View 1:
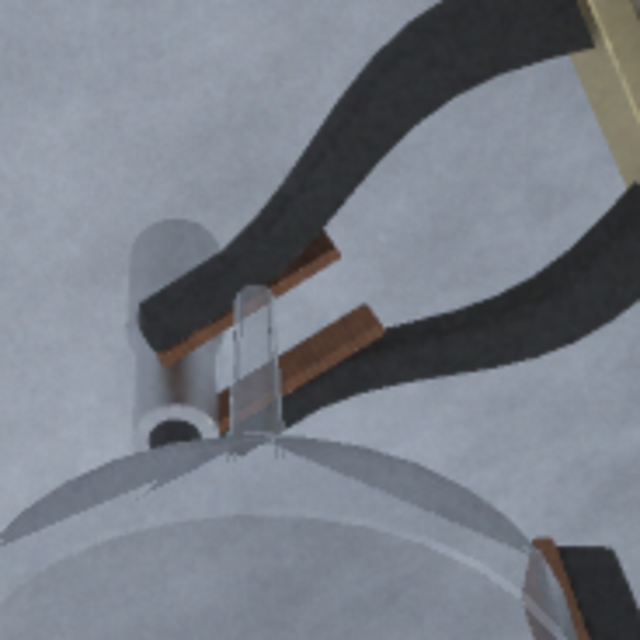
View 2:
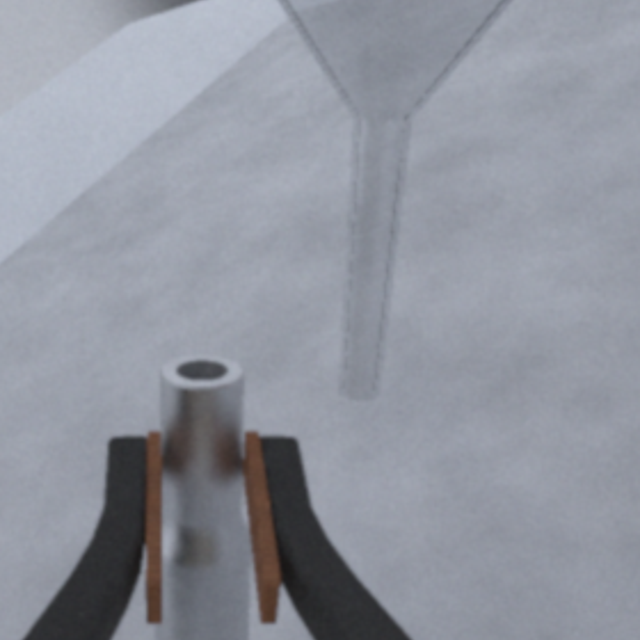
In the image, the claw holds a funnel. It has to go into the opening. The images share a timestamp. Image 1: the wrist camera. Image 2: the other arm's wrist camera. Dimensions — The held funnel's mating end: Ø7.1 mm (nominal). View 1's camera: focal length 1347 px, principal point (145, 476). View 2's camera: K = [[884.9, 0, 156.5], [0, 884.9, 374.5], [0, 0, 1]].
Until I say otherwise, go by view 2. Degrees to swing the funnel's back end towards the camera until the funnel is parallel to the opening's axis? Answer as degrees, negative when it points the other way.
+2
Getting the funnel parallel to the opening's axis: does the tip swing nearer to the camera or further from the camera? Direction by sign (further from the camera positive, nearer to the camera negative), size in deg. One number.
+2
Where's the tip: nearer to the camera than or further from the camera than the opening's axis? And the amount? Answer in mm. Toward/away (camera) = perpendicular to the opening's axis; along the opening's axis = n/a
23 mm nearer
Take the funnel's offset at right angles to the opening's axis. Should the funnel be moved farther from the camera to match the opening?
Yes
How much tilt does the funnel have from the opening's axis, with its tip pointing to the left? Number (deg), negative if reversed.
+1
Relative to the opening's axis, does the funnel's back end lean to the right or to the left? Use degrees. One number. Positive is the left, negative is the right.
-1
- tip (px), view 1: (254, 301)
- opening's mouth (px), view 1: (175, 441)
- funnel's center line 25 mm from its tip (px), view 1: (255, 400)
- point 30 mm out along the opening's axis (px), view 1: (175, 563)
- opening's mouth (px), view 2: (201, 370)
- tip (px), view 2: (358, 393)
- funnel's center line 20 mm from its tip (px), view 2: (370, 251)
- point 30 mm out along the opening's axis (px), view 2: (202, 193)
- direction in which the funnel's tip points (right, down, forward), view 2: [0.00, 0.93, 0.36]
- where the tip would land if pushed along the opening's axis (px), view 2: (355, 439)
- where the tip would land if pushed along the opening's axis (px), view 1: (252, 276)
